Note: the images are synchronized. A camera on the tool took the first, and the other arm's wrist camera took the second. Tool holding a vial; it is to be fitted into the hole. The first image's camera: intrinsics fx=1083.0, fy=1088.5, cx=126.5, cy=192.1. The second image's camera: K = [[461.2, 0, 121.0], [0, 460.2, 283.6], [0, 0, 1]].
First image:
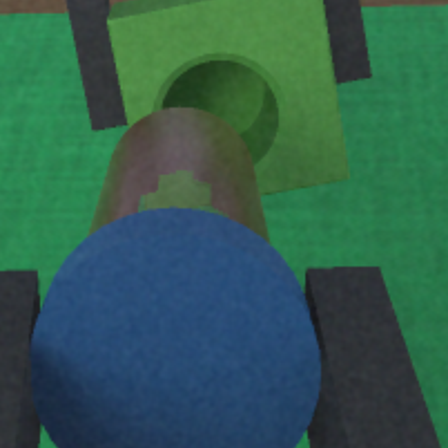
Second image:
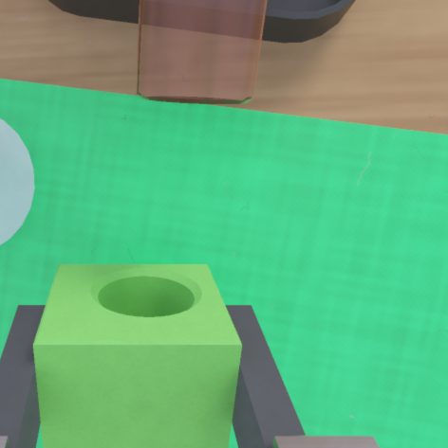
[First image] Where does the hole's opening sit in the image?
(219, 121)
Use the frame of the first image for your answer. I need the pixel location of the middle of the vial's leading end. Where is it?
(181, 178)
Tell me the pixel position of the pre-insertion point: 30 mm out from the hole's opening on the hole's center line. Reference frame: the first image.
(227, 151)
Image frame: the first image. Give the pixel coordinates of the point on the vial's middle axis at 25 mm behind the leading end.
(179, 216)
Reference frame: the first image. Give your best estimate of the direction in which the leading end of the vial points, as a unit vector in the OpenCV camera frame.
[0.06, -0.27, 0.96]
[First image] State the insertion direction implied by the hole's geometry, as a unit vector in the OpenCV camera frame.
[0.03, -0.27, 0.96]
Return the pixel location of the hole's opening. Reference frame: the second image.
(146, 289)
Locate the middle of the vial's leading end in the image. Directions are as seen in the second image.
(193, 99)
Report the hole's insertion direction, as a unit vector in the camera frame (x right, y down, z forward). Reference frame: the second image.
[0.00, 0.90, 0.43]
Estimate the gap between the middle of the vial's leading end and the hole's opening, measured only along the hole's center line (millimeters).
51.6
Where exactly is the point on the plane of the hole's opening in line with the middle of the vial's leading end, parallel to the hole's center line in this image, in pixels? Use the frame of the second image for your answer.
(181, 292)
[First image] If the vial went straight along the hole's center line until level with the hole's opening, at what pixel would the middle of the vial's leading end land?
(176, 121)
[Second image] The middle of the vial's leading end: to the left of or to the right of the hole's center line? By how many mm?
10.1 mm right
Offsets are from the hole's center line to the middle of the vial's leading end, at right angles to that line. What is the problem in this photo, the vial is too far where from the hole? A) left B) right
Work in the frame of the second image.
B
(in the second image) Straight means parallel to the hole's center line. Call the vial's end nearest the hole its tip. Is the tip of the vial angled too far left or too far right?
Too far left
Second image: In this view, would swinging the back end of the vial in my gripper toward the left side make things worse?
No
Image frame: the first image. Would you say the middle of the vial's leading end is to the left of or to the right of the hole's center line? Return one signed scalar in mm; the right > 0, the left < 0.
-10.2
